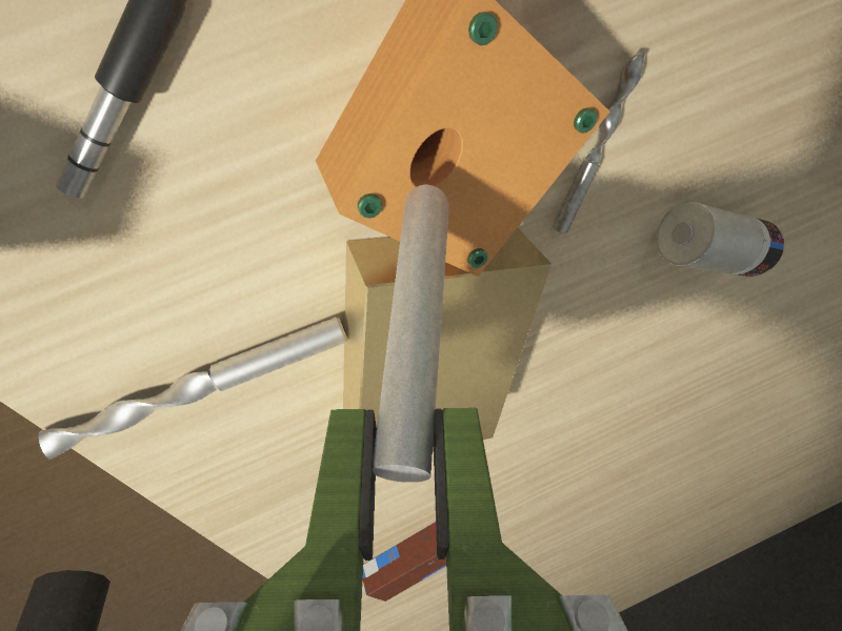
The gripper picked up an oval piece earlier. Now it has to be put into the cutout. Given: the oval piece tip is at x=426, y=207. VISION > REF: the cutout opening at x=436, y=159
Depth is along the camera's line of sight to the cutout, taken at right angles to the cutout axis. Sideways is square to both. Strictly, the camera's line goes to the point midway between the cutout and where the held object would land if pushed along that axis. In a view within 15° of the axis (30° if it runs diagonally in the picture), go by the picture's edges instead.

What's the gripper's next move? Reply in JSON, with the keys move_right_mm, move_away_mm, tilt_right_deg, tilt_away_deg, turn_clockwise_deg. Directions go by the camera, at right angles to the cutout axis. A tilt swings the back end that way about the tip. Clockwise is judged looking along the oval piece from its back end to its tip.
{"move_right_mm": 8.9, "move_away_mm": -4.8, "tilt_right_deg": 30, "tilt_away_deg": -3, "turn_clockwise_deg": 39}
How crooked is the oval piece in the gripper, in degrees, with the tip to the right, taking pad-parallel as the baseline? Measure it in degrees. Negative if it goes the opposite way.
6
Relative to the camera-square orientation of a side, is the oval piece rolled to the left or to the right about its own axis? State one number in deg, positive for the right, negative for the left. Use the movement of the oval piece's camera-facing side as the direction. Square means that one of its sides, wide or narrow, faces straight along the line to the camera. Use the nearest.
-3
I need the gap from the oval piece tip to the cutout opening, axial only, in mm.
6.0
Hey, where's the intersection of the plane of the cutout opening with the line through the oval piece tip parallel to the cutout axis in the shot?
x=418, y=196
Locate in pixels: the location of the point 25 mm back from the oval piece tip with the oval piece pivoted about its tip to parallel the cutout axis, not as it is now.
x=467, y=264
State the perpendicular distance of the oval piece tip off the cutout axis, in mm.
10.2
